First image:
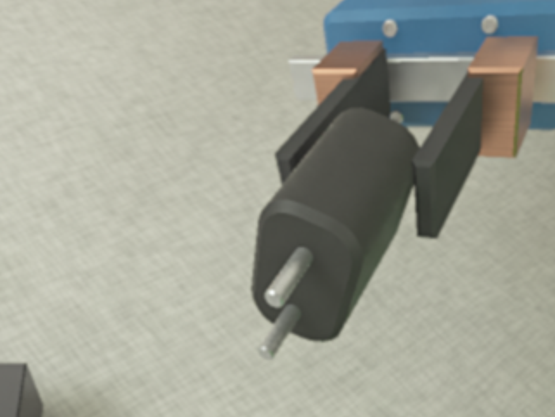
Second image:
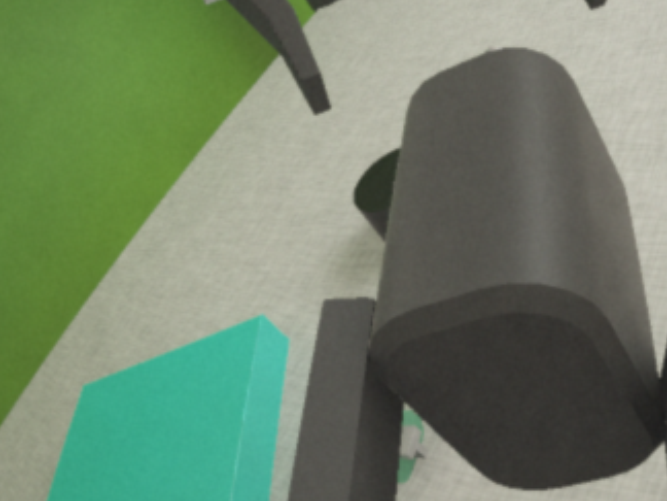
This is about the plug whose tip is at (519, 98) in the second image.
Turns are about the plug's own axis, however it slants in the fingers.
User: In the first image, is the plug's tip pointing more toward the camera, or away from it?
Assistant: toward
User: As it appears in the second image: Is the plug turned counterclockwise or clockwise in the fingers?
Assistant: counterclockwise
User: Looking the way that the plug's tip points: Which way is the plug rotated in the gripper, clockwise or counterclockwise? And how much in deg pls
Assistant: 22° counterclockwise
